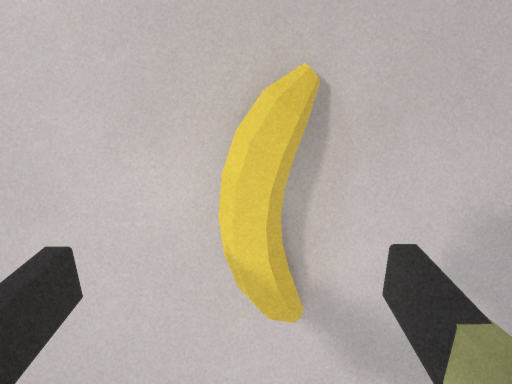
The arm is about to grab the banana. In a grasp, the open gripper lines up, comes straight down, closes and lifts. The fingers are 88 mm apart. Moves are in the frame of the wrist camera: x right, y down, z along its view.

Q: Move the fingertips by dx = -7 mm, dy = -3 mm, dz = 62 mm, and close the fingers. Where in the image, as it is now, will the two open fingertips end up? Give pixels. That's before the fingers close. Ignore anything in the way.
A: (134, 234) and (317, 233)

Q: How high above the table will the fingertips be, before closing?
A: 8 mm

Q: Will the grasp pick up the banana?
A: Yes
